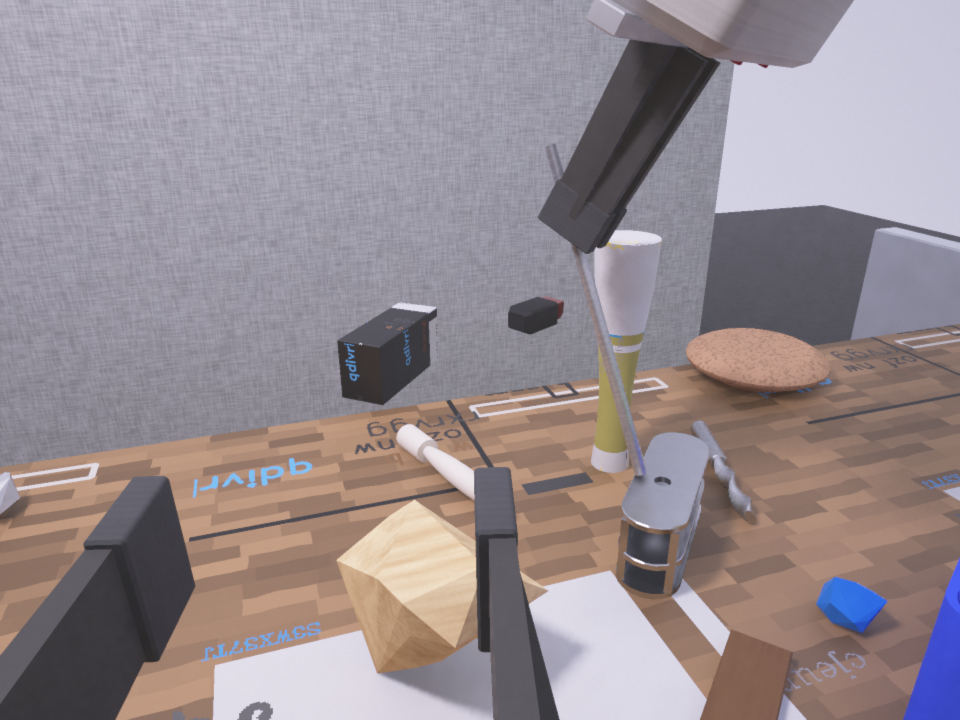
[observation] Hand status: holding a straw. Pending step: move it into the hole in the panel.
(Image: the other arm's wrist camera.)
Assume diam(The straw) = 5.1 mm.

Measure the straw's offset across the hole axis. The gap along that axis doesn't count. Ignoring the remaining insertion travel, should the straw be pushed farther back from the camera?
No.
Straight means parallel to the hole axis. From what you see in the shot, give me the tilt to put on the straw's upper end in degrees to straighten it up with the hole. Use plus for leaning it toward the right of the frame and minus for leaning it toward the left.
20°
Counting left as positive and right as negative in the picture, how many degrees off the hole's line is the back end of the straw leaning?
20°
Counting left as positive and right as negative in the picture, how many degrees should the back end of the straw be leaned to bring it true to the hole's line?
-20°
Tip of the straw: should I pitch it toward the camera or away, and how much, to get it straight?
Away, 9°
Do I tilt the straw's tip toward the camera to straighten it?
No.
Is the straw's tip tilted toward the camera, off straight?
Yes.
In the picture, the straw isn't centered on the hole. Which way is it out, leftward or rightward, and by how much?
Leftward, 8.7 mm
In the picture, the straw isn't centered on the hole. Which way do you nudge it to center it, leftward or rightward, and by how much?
Rightward, 8.7 mm
